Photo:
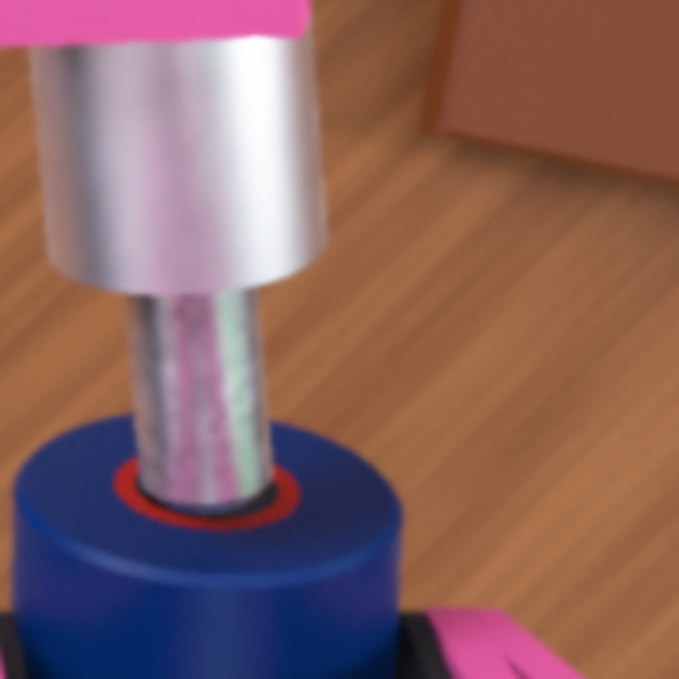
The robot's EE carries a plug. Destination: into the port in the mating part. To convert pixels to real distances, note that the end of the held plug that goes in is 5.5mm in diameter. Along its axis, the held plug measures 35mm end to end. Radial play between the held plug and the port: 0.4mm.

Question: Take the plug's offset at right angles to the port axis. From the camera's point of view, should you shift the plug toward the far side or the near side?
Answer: The far side
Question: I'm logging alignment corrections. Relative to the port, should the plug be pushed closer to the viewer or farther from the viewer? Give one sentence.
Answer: It should be pushed farther from the viewer.
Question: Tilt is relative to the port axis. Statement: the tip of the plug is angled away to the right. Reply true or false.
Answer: true
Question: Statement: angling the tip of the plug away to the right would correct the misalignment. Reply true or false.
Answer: false
